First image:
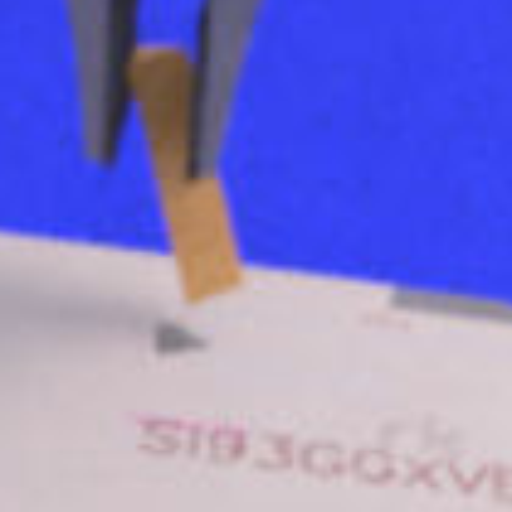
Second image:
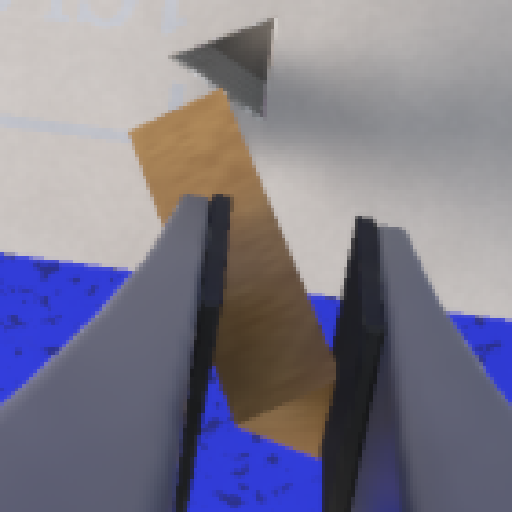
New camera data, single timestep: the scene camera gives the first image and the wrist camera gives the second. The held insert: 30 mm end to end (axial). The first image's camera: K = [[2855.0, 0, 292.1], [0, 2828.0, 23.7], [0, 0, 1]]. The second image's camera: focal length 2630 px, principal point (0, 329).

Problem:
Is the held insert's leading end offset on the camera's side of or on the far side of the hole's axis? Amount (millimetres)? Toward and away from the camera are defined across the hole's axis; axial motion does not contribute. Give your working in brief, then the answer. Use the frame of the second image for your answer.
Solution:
The second image: tip at (185, 129), hole at (236, 65)
The first image: tip at (210, 292), hole at (177, 339)
Let g be the gap along the axis, d the offset away from the second image's camera, and s the offset to the right in the second image
s ≈ -2.9 mm
In the second image it looks 5.1 mm out along the axis: 0.43 g + 0.9 d + 0.02 s = 5.1
In the first image it looks 5.9 mm out along the axis: 0.84 g + 0.54 d + 0.05 s = 5.9
Solving: g = 5.1 mm, d = 3.3 mm
So: far side, 3.3 mm
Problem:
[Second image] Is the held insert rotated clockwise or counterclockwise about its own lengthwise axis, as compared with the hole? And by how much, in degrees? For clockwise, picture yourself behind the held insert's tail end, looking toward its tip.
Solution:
clockwise, 2°
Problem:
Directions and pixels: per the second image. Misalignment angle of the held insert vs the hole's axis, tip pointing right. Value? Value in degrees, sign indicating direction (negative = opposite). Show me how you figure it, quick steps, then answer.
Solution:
Tip at (185, 129)
20 mm back along its center line: (258, 317)
If it were straight, that would be at (161, 263)
The difference has a component of 104.6 px right
At about 15.05 px/mm, that's 104.6 / 15.05 = 7.0 mm
Its tail end leans asin(7.0 / 20) = 20° that way, so its tip points left
So: -20
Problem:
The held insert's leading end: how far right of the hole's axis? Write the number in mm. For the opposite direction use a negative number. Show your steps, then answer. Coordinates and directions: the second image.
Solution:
Tip at (185, 129), hole at (236, 65)
Gap along the axis ≈ 5.1 mm
Pushed straight in, it lands at (190, 98)
Its miss has a component of 39.8 px left
Scale that way ≈ 13.58 px/mm
Offset = 39.8 / 13.58 = 2.9 mm
So: -2.9
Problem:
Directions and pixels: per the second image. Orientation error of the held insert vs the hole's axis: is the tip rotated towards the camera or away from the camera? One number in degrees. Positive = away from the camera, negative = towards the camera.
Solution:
-12
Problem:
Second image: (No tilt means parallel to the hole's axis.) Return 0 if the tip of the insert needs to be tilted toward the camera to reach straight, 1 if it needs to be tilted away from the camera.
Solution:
1
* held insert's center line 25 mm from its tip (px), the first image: (160, 92)
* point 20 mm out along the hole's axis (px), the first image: (193, 192)
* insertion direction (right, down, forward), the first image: [-0.11, 0.89, 0.44]
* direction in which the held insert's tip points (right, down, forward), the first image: [0.22, 0.95, 0.22]
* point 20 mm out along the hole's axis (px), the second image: (217, 191)
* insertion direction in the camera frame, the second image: [0.14, -0.51, 0.85]
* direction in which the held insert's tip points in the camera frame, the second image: [-0.20, -0.68, 0.70]
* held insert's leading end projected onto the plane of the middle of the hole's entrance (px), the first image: (206, 328)
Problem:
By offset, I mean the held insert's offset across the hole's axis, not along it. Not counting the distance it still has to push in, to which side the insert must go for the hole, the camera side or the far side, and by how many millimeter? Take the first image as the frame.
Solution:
To the camera side, 3.0 mm.
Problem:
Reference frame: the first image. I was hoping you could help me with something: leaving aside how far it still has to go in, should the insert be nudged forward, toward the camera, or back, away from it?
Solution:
forward
